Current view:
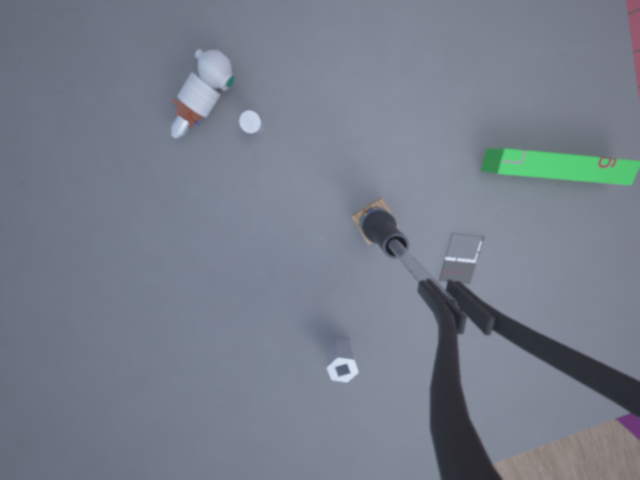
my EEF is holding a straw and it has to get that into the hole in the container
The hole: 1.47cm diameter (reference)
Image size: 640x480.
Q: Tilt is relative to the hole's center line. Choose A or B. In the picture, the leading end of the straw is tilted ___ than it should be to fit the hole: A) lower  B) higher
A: A

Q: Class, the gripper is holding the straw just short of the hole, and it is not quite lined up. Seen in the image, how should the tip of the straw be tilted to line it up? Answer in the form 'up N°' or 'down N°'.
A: up 2°

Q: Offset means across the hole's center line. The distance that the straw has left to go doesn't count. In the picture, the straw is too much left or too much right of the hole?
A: Too much left

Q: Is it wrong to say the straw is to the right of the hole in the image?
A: Yes

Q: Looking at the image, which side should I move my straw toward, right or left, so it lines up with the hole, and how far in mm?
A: Right, 1.5 mm

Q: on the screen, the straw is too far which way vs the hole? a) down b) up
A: b
